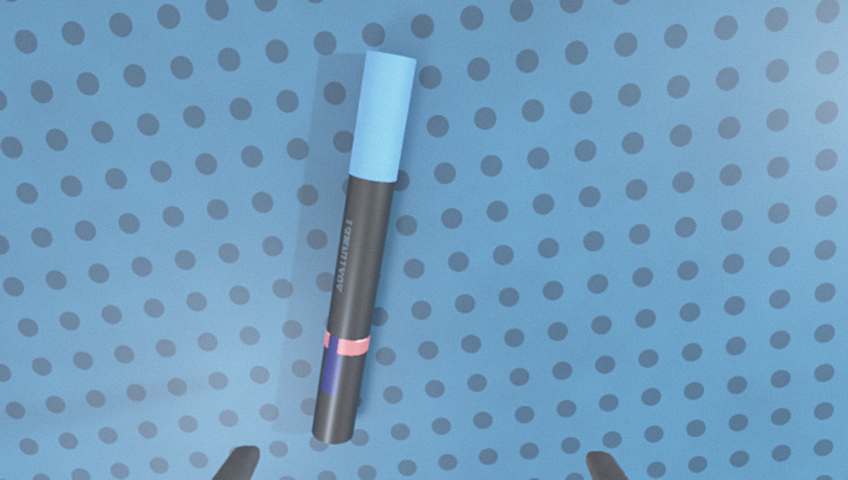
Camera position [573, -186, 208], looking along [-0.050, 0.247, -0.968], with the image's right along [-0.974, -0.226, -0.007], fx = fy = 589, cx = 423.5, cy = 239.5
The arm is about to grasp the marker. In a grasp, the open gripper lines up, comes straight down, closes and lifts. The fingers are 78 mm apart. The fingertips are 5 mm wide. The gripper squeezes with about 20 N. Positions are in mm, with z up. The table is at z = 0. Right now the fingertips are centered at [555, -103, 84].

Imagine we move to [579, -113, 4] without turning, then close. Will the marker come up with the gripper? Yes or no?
Yes
